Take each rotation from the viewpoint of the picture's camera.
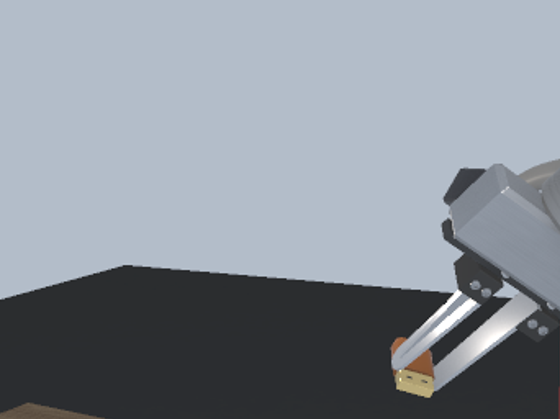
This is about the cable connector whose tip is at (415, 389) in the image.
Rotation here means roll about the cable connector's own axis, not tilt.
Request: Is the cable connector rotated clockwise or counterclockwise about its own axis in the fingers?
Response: counterclockwise
